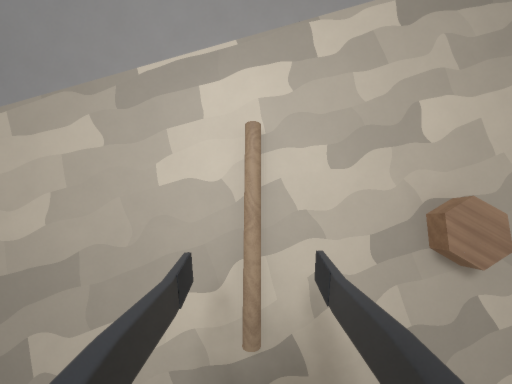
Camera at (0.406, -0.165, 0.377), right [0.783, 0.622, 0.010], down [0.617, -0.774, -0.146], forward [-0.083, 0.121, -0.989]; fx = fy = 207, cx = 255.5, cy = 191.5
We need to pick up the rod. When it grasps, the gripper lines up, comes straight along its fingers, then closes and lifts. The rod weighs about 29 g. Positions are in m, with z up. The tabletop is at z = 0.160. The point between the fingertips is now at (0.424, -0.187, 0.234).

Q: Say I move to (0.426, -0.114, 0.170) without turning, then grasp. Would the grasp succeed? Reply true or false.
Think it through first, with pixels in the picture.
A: Open fingertips: (260, 195) and (340, 195)
Their height above the table: 0.010 m
Way in: a finger hits the rod at (255, 208).
Answer: false

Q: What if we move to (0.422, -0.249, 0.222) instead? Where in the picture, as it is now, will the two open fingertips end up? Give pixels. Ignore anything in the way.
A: (135, 336) and (254, 334)

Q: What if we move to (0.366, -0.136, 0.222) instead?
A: (184, 160) and (288, 160)

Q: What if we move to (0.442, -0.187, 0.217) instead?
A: (219, 278) and (328, 276)

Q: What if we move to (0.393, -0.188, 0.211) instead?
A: (171, 236) and (274, 235)
